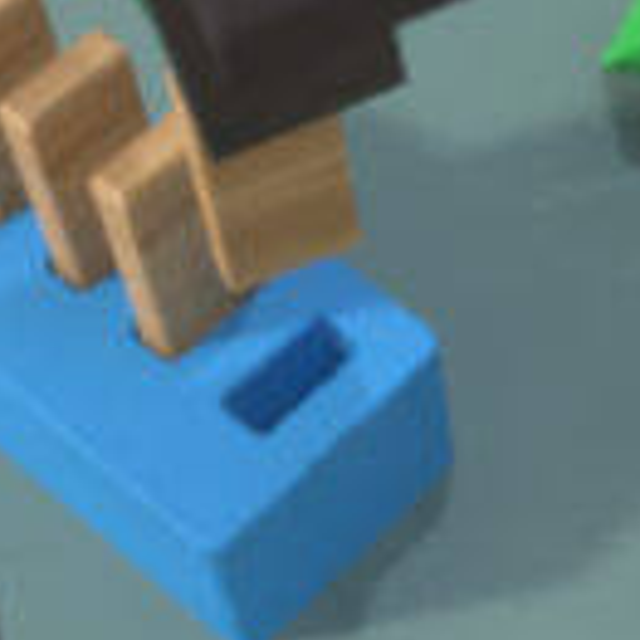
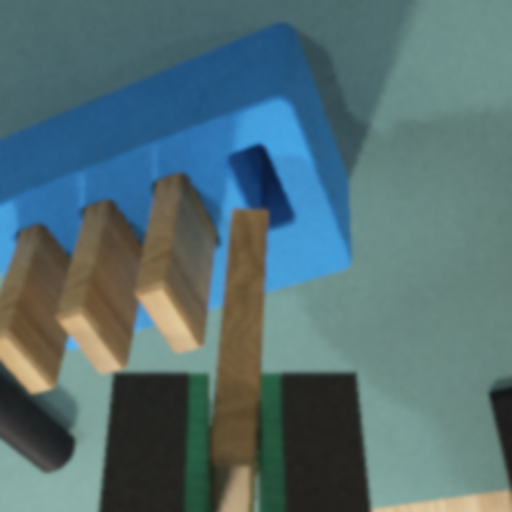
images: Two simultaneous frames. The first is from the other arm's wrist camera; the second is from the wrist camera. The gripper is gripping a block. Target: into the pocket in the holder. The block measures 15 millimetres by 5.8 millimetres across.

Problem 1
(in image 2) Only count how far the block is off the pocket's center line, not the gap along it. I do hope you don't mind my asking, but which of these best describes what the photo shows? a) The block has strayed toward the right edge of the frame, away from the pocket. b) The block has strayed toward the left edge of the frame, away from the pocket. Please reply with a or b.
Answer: b

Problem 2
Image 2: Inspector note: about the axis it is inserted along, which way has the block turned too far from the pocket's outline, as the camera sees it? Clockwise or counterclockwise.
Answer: clockwise

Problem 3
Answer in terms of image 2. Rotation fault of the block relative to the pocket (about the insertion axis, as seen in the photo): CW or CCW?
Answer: CW

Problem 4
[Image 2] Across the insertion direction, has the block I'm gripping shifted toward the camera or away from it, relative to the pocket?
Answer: It has shifted toward the camera.

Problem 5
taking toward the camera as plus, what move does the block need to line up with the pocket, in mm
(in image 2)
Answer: -2.9 mm

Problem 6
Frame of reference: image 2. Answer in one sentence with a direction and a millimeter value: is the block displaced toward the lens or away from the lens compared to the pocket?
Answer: It is displaced 2.9 mm toward the lens.
